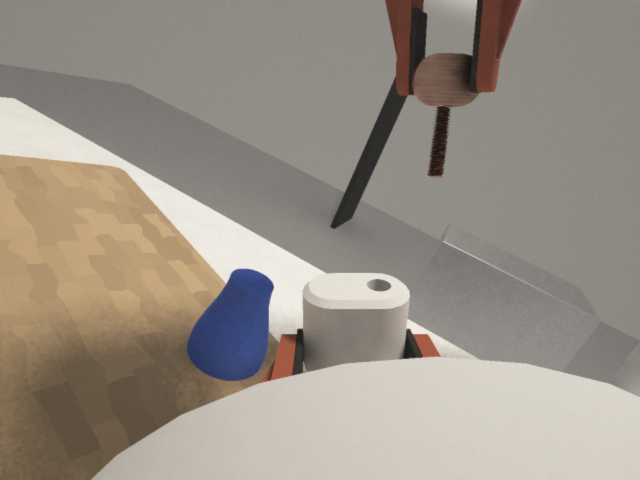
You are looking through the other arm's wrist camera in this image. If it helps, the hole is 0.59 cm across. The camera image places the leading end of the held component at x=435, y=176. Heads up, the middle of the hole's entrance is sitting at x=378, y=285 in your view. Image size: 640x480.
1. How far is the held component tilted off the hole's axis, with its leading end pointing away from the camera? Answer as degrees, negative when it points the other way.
-5
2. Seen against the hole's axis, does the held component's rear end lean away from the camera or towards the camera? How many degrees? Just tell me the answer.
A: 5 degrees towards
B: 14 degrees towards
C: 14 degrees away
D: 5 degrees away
D
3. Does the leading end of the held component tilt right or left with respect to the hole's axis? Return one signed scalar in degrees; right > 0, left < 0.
-1
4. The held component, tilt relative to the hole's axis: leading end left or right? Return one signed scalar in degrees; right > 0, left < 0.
-1
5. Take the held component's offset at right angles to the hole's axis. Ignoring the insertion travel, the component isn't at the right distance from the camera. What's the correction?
Bring it closer to the camera.
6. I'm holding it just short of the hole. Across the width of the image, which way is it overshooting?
To the right.
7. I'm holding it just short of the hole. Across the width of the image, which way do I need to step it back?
To the left.
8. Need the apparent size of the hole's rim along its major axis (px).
25
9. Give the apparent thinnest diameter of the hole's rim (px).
12
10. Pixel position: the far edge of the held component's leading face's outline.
x=435, y=175
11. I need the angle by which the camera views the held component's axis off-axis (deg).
81
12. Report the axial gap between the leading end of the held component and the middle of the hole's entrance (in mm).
16.8
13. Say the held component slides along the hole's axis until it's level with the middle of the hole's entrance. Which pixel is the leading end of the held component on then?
x=429, y=226
